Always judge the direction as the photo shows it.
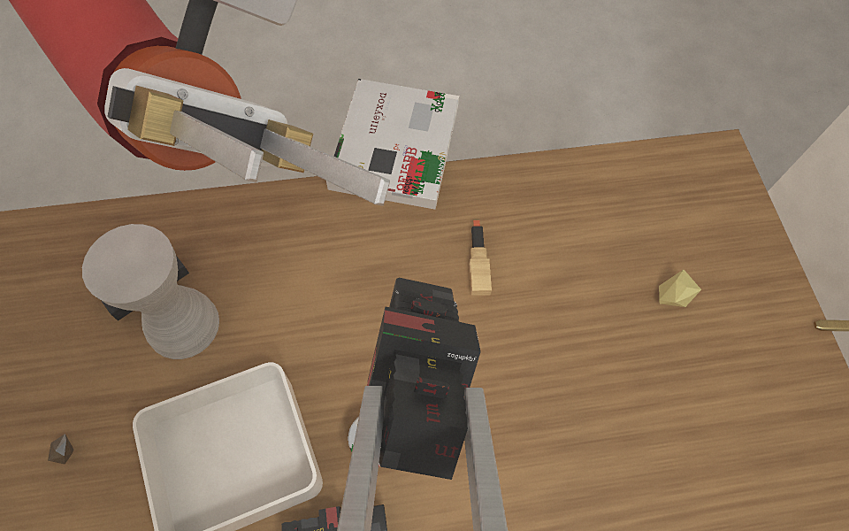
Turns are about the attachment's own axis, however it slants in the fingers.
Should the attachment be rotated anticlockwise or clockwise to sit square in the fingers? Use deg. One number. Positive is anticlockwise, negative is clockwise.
+12

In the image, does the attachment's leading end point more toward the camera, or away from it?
away

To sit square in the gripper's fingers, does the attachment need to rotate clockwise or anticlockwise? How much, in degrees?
anticlockwise, 12°
